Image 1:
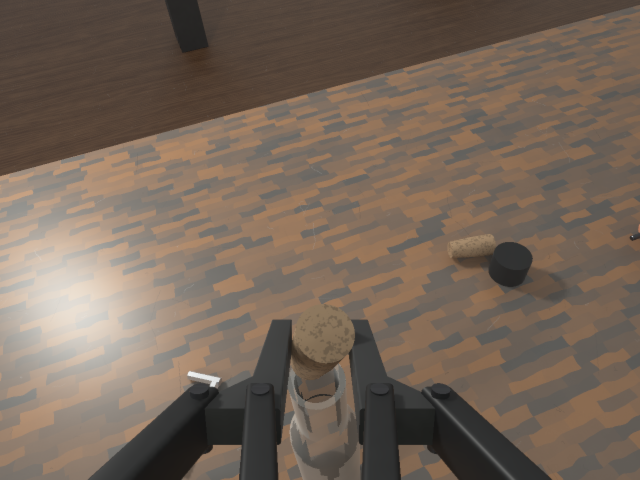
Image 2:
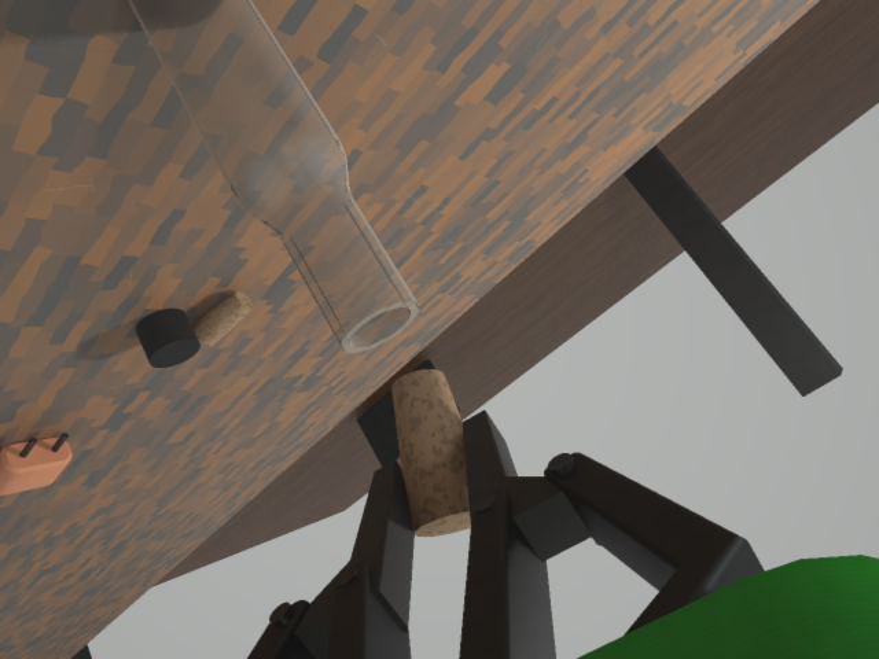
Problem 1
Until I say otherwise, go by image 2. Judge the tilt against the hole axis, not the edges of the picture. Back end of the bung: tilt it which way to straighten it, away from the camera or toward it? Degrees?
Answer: Away from the camera, 11°
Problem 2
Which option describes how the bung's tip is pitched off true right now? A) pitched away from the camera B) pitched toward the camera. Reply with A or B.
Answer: A
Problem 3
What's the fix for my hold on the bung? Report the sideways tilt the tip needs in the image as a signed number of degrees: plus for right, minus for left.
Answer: -15°
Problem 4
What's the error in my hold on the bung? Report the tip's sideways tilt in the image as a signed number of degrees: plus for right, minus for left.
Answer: 15°
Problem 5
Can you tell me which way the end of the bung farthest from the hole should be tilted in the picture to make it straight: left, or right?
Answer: Right
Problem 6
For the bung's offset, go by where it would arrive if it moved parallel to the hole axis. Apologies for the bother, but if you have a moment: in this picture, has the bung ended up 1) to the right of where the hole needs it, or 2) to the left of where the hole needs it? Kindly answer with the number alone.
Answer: 1
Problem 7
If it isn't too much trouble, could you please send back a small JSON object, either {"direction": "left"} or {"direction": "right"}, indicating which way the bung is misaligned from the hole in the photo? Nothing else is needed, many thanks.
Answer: {"direction": "right"}
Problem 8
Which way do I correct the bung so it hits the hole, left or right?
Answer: left
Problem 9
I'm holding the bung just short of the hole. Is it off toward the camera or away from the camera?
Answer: It's off toward the camera.
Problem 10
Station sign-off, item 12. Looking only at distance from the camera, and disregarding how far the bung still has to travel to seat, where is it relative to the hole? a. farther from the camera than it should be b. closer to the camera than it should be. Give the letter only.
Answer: b
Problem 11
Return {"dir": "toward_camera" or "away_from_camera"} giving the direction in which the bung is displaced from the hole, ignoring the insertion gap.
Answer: {"dir": "toward_camera"}
